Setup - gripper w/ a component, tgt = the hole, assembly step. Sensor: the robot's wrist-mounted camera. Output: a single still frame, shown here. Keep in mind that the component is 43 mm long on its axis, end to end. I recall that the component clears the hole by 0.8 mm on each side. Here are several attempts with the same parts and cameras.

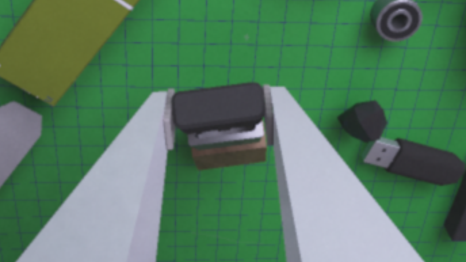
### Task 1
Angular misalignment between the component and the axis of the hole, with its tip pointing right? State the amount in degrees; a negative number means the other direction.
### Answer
0
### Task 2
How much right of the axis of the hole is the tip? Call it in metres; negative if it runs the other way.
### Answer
-0.0001
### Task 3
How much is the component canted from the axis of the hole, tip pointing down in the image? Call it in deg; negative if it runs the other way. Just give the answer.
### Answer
0
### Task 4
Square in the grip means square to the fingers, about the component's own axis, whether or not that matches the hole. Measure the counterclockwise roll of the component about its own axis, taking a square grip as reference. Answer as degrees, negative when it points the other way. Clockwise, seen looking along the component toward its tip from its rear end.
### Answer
5
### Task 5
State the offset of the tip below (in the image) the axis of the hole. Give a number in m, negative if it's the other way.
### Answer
0.0002
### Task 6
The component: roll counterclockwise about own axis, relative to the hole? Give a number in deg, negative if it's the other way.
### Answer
0
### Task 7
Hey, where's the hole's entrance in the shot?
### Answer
(224, 122)

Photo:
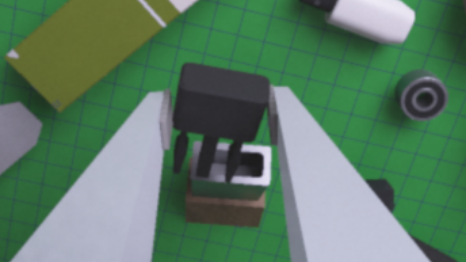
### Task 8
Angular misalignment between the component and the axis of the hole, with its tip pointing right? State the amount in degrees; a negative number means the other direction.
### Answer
-7
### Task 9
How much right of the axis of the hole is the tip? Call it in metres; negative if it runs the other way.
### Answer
-0.0094
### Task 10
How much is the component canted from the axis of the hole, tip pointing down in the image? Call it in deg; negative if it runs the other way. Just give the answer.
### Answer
21
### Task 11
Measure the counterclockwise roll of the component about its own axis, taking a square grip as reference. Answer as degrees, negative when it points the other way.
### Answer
-6
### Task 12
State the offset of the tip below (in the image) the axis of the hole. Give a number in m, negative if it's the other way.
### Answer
0.0037
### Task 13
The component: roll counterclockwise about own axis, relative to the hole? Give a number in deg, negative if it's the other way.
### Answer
-3
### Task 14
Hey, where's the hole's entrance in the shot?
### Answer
(231, 163)

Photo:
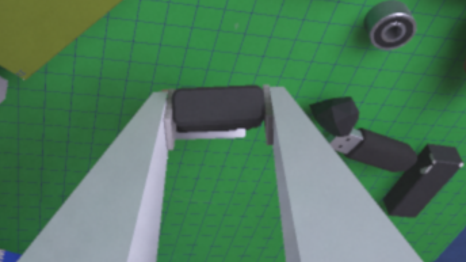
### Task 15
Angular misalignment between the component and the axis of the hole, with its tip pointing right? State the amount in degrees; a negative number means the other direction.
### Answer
8
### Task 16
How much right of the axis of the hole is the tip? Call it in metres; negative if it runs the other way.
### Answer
0.0050
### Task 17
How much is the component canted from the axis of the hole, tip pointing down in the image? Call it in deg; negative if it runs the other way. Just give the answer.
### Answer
12
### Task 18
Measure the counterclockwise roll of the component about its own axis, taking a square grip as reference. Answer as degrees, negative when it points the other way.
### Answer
0
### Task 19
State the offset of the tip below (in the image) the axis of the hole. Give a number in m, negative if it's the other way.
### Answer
-0.0001
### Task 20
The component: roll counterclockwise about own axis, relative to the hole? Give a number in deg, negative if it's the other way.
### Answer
1
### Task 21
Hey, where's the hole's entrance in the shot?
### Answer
(206, 119)

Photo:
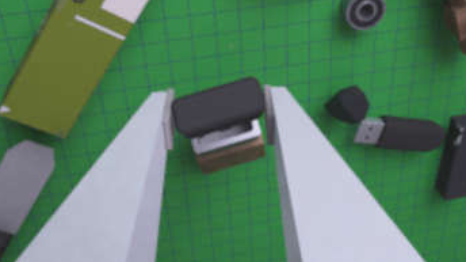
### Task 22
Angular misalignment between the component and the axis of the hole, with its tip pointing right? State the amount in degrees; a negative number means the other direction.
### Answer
0
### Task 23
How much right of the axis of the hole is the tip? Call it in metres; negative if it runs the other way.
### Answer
0.0004
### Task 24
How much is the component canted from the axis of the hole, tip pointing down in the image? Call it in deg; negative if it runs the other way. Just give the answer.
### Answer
0
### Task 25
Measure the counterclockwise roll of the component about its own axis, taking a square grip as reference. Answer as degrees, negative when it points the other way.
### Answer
14
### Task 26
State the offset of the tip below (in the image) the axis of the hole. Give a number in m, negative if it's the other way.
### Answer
-0.0002
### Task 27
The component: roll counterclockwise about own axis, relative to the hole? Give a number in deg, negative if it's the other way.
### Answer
0
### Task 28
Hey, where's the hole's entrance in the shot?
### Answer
(223, 127)

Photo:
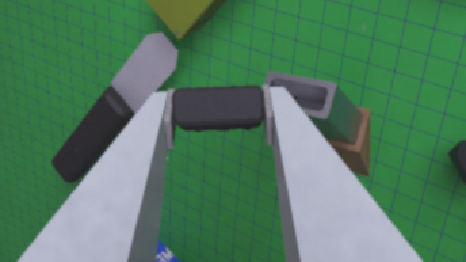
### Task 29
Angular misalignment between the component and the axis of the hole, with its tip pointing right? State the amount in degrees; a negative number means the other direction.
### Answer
-25
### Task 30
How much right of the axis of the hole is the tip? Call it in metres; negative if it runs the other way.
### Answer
-0.0224
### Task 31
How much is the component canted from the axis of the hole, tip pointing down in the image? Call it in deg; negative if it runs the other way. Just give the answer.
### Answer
-12
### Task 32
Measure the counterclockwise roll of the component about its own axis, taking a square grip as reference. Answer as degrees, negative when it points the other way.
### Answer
0
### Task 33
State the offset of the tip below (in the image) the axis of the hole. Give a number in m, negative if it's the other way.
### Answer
0.0097
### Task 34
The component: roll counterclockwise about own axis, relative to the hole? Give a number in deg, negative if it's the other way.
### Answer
20
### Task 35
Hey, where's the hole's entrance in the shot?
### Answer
(296, 94)

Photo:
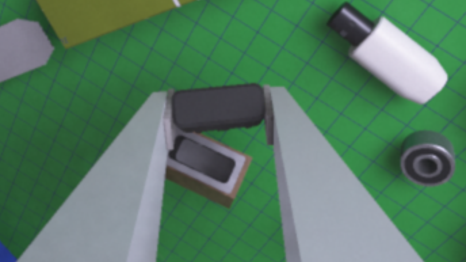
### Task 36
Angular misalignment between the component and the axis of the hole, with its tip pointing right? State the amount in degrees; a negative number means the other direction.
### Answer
0
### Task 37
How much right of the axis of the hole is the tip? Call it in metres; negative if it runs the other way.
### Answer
0.0069
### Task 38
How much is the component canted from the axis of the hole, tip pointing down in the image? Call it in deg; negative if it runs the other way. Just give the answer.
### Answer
0
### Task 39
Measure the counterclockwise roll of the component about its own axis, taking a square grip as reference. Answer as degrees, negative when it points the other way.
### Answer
3
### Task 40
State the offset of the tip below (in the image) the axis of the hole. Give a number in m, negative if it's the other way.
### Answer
-0.0127
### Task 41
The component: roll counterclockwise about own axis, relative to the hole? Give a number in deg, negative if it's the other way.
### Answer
30
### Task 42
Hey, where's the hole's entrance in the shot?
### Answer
(201, 158)

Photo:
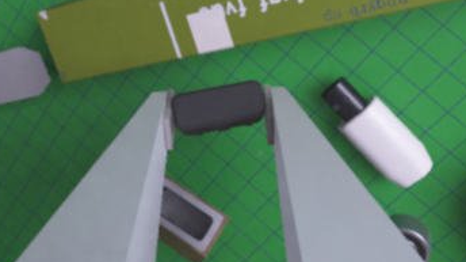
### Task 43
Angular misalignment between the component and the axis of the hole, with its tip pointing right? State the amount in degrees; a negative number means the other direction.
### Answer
3
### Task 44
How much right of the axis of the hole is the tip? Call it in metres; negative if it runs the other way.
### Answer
0.0137
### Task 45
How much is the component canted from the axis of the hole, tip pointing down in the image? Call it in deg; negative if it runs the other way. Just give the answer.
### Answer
-5
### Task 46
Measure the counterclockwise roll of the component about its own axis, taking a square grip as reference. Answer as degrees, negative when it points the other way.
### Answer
8
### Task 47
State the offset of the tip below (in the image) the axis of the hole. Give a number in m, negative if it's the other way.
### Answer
-0.0294
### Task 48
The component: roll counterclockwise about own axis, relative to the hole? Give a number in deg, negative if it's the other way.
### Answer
43
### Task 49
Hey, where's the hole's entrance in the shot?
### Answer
(180, 212)

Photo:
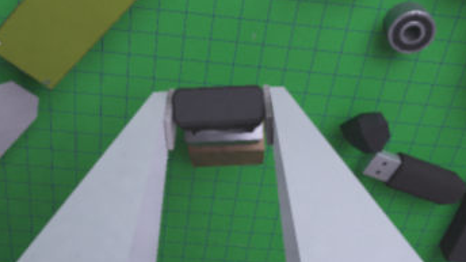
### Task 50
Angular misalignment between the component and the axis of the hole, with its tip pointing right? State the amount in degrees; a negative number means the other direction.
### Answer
0
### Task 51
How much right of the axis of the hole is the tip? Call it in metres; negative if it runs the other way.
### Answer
0.0000
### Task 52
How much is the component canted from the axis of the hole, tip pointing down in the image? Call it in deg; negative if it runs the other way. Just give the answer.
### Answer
0
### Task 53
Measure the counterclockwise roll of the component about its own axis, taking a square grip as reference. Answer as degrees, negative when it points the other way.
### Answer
0
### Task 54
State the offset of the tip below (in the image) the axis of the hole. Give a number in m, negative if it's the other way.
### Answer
0.0000
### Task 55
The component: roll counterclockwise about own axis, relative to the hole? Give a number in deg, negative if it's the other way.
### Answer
0
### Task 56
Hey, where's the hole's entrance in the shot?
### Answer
(223, 121)
